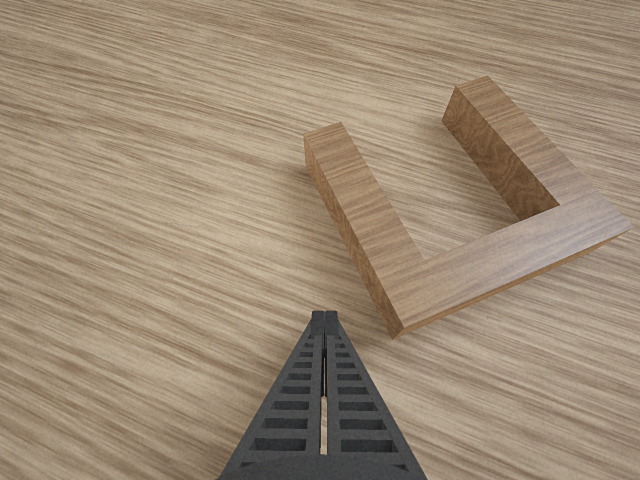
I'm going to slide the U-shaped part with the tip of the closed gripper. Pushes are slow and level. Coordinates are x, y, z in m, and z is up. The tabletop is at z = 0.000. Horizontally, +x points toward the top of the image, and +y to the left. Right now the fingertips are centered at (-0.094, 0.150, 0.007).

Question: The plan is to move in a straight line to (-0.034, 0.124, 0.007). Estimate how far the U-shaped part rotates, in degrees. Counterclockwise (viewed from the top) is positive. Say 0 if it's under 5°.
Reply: -15
